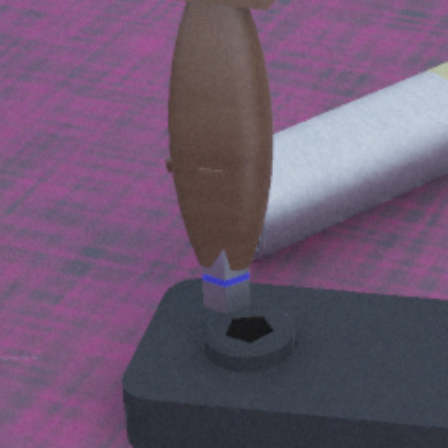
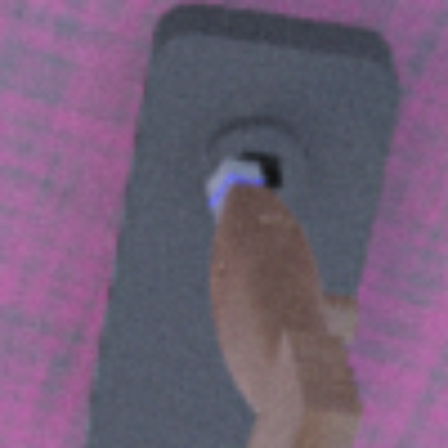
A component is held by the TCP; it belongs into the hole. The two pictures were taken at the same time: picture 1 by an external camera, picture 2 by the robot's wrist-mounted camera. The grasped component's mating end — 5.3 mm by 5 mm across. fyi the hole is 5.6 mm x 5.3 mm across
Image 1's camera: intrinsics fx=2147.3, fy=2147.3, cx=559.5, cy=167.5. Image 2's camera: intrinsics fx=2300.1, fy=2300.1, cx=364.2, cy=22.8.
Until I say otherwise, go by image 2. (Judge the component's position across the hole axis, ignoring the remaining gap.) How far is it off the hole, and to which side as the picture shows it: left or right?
2.1 mm to the left
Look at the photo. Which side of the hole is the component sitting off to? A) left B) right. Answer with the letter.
A
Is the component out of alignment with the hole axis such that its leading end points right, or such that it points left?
Left
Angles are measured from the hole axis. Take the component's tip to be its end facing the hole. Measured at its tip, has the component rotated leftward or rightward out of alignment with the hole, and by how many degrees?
Leftward, 6.0°
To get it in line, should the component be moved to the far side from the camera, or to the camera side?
To the far side from the camera, 2.1 mm.
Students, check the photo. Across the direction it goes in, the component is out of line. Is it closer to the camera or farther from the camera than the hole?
Closer
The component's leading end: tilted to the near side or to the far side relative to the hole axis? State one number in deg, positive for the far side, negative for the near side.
-1.4
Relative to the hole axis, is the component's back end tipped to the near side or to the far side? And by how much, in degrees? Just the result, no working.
Far side, 1.4°
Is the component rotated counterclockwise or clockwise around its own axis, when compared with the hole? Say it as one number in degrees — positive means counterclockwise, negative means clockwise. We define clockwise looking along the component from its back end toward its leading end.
-4.8
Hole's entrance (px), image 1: (248, 327)
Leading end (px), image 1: (227, 303)
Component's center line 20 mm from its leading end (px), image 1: (221, 143)
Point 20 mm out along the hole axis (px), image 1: (238, 181)
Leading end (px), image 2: (235, 180)
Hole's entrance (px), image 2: (257, 174)
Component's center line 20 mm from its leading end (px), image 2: (264, 289)
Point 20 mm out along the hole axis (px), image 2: (263, 276)
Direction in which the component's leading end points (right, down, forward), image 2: [-0.18, -0.42, 0.89]
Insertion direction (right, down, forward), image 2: [-0.07, -0.40, 0.91]
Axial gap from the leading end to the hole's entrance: 5.1 mm
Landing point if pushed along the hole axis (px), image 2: (234, 156)
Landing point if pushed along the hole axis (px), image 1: (229, 339)
